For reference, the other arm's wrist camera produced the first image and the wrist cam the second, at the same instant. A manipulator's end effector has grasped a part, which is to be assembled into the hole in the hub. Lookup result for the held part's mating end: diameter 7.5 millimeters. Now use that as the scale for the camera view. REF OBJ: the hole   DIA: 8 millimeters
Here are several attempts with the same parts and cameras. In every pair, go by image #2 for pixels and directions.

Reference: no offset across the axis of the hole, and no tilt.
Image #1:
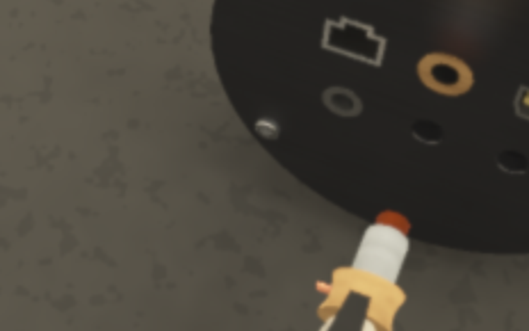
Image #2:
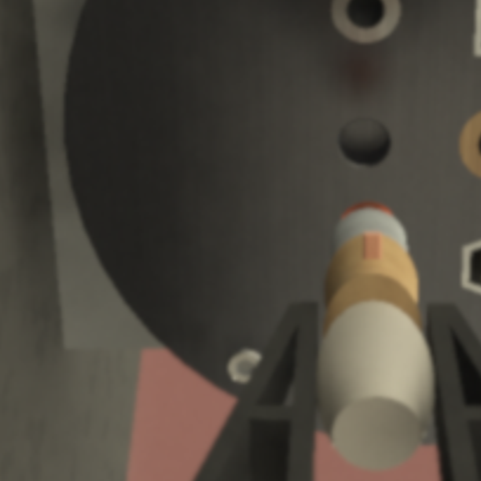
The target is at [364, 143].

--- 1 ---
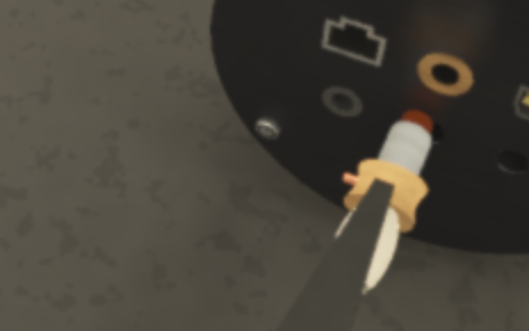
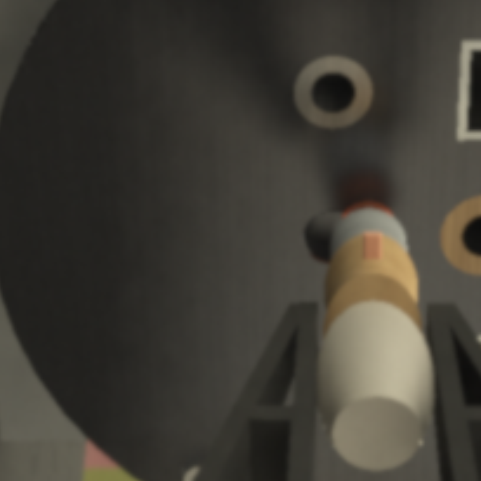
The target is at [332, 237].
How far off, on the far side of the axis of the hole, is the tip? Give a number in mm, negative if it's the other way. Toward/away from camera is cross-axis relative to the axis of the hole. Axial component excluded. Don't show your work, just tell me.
-2.5
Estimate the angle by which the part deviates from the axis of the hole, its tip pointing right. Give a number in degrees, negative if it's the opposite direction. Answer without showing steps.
2
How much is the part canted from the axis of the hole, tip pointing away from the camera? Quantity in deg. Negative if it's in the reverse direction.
2
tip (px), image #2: [367, 224]
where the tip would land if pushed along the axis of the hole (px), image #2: [367, 219]

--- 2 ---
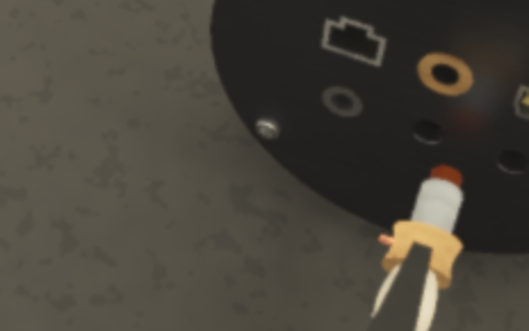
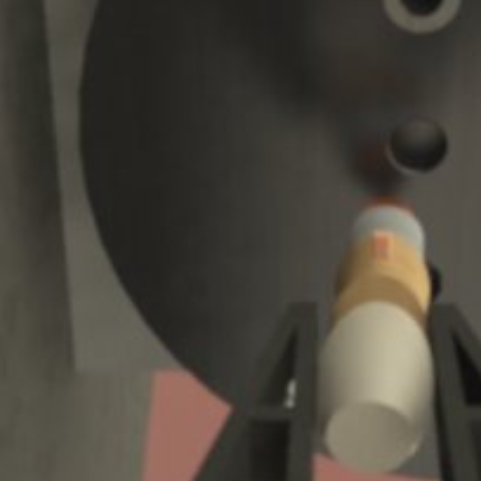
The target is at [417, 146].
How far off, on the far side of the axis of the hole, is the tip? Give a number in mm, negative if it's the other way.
7.5
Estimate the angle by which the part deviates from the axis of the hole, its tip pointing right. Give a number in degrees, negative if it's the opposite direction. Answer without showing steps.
4
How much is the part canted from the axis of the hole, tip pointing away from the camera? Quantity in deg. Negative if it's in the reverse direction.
-1
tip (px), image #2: [387, 220]
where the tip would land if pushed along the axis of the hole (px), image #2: [385, 197]

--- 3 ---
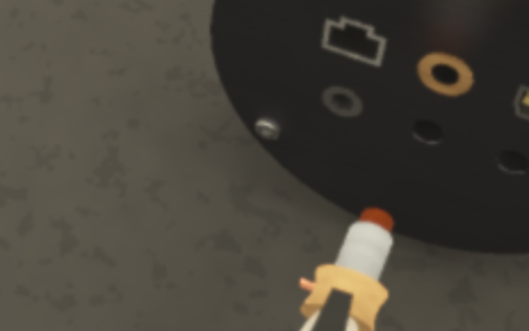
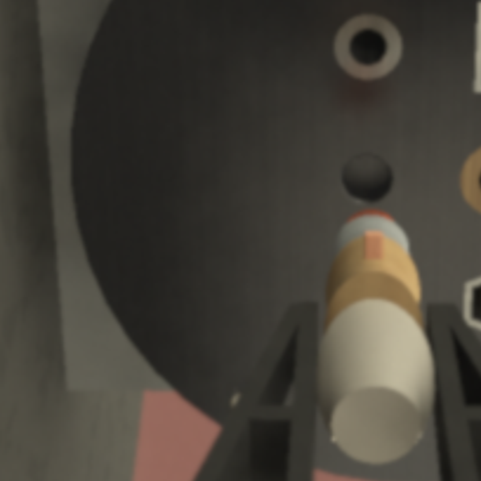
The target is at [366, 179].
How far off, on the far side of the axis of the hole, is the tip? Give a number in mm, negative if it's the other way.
-3.7
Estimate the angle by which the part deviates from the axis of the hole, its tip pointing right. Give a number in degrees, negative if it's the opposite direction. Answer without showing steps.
1
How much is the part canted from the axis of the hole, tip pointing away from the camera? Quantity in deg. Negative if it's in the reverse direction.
0
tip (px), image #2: [370, 233]
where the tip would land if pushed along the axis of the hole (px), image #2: [366, 158]
